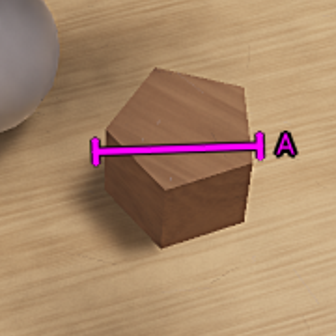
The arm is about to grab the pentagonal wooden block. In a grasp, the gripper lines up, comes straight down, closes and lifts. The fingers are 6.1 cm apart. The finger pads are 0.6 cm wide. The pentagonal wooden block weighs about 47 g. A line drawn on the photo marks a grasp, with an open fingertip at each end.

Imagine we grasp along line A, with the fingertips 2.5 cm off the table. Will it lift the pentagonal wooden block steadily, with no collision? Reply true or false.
true
